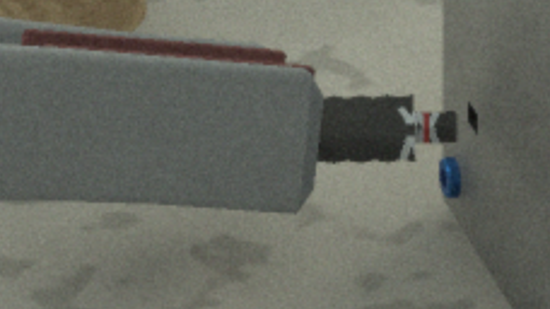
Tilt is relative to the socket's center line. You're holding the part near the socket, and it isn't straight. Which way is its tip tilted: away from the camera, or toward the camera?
toward

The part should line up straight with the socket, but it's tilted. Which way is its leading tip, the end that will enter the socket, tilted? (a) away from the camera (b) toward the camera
b

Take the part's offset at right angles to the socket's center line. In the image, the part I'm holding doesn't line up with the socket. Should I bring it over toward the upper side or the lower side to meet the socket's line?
upper

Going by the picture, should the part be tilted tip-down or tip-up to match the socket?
tip-up
